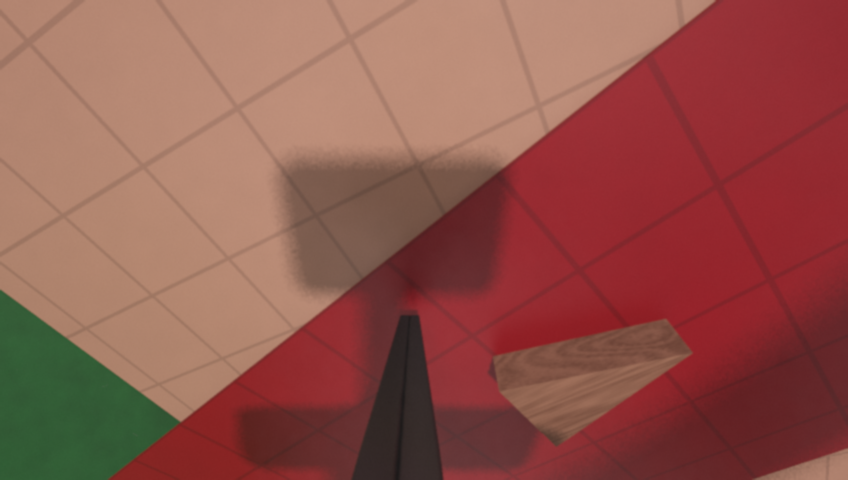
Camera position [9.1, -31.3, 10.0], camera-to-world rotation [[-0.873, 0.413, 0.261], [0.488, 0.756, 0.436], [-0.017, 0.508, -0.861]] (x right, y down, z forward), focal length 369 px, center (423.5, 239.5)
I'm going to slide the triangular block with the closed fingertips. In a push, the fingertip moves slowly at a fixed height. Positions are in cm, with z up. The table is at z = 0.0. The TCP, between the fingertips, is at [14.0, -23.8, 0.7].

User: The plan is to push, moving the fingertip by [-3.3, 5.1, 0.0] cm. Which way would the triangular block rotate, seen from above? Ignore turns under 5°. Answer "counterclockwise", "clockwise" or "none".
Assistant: counterclockwise
